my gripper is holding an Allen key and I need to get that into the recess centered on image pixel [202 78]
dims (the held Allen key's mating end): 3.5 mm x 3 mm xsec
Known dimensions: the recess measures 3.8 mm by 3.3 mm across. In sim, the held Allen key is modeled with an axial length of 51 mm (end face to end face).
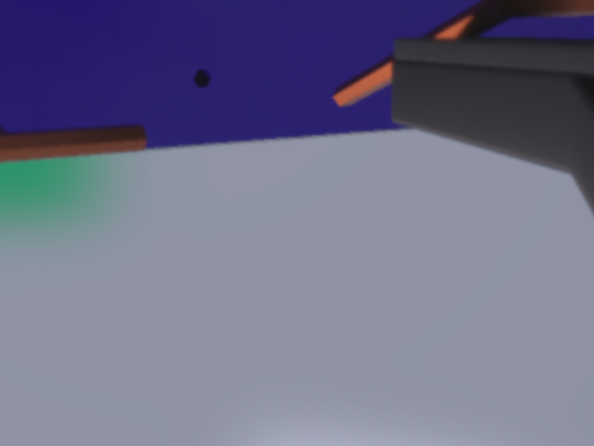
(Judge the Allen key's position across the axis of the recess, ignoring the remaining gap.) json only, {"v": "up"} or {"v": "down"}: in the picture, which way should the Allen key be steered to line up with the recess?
{"v": "down"}
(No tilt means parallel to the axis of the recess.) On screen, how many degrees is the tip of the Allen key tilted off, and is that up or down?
17°, down
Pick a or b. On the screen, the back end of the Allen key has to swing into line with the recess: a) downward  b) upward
a
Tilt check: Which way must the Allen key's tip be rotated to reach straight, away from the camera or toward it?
The tip must be rotated 18° toward the camera.
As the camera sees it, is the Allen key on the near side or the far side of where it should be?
the far side
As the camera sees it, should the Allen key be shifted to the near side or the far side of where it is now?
the near side
